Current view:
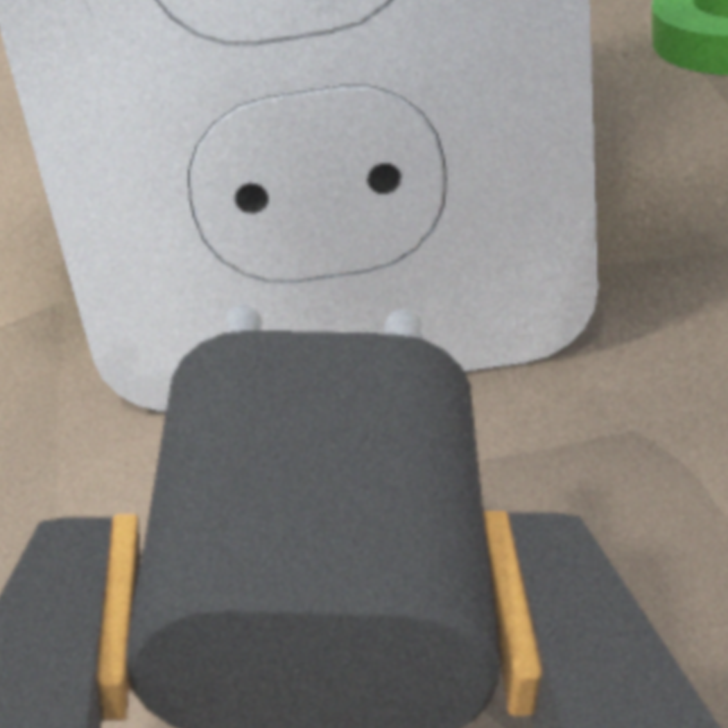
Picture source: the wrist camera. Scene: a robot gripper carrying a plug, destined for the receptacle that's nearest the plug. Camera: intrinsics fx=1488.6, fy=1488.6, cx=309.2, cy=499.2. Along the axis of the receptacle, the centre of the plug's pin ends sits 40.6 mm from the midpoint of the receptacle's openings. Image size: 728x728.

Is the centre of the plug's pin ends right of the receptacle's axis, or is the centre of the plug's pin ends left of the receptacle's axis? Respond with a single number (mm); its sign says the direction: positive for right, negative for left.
-1
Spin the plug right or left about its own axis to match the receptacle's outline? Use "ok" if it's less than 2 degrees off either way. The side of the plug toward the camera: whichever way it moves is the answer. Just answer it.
Left
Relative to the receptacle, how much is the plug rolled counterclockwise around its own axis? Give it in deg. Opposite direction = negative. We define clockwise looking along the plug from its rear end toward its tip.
-9.2
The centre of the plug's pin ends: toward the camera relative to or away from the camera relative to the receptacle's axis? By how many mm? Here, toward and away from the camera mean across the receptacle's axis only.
Toward, 3 mm
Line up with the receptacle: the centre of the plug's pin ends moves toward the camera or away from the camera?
Away
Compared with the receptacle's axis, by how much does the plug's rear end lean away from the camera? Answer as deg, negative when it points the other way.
1.0
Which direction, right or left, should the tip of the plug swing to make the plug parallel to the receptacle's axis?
Left
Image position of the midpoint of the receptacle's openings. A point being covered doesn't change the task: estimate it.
(317, 188)
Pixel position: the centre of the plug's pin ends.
(323, 320)
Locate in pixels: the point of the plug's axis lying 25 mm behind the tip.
(319, 449)
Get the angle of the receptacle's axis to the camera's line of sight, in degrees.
26.8 degrees
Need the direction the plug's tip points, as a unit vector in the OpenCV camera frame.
[0.02, -0.64, 0.77]
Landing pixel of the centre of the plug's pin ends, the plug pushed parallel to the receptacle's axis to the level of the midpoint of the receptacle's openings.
(311, 167)
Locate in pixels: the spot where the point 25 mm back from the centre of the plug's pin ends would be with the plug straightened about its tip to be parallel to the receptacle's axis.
(332, 445)
